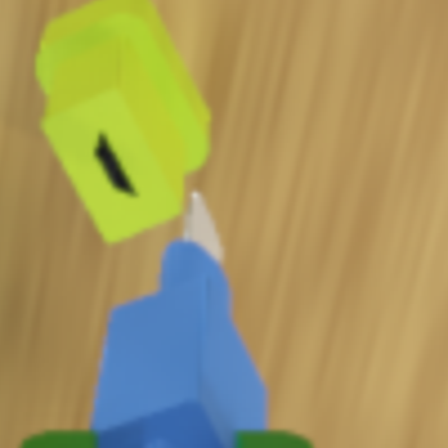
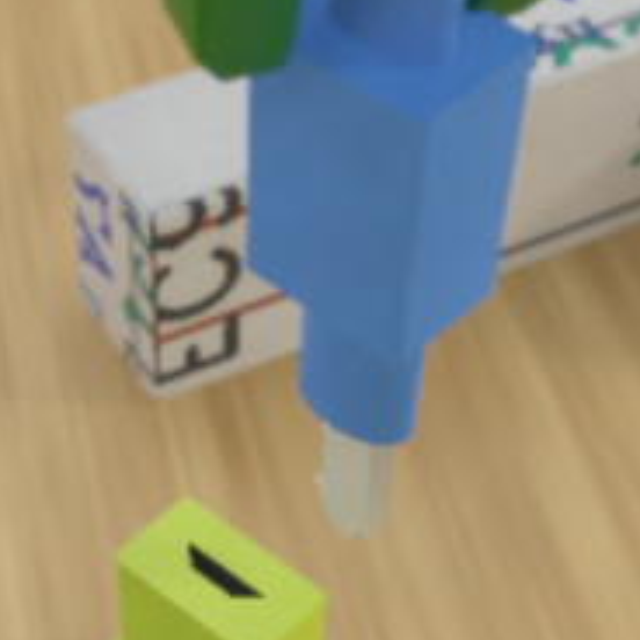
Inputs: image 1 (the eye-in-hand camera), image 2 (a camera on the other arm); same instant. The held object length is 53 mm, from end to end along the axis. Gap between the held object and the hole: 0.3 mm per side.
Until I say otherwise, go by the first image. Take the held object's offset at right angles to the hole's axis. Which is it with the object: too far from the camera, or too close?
Too far from the camera, 1 mm.
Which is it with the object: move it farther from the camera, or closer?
Move it closer to the camera, 1 mm.
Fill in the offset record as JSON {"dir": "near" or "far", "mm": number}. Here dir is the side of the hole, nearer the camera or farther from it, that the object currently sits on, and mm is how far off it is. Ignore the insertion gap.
{"dir": "far", "mm": 1}
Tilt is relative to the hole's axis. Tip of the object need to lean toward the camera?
No
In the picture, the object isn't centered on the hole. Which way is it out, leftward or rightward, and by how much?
Rightward, 8 mm
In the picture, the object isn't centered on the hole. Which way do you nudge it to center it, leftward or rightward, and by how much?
Leftward, 8 mm
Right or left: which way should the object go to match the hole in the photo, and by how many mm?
Left, 8 mm
